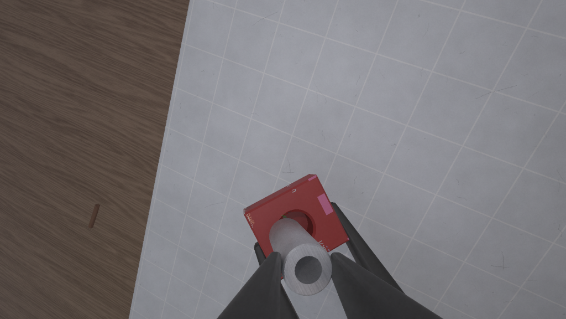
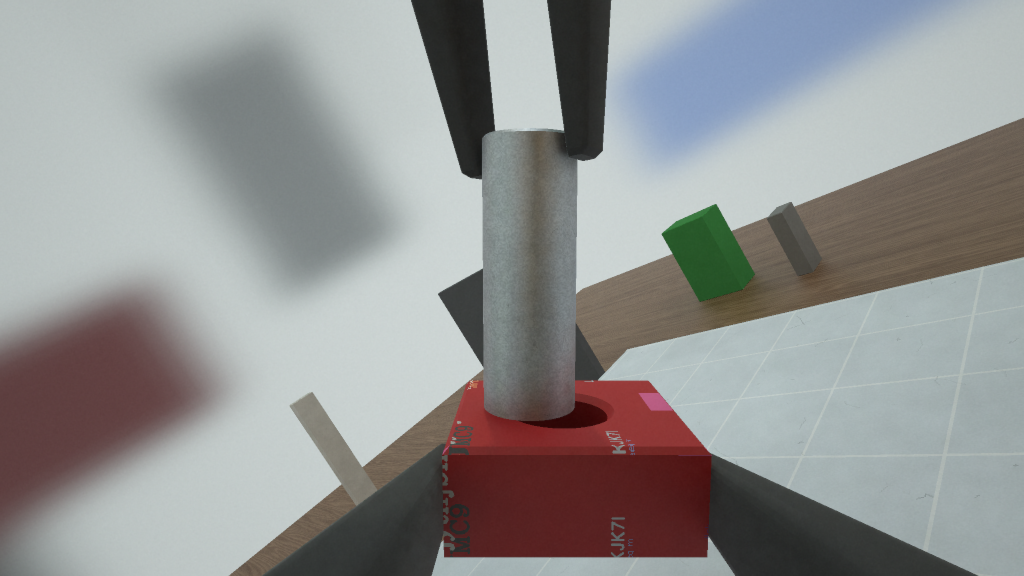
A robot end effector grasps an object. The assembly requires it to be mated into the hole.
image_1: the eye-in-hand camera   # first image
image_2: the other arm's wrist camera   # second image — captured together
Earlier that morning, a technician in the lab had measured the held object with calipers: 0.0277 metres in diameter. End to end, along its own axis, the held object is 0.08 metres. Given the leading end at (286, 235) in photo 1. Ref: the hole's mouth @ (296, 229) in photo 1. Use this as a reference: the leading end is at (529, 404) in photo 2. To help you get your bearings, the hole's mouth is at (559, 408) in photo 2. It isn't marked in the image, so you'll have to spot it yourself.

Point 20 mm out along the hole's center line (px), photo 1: (301, 235)
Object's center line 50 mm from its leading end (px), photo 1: (297, 253)
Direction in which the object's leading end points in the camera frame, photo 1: [-0.15, 0.03, 0.99]
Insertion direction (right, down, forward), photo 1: [-0.15, 0.03, 0.99]
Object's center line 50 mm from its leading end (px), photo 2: (529, 240)
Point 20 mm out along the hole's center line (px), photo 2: (560, 344)
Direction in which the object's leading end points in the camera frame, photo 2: [0.00, 0.99, 0.11]
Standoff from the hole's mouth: 1.1 mm
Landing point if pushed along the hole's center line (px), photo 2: (529, 408)
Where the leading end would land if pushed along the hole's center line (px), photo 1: (286, 235)
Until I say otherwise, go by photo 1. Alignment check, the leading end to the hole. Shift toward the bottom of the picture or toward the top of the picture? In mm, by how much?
Up, 4.1 mm
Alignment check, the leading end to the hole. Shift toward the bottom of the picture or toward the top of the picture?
Up
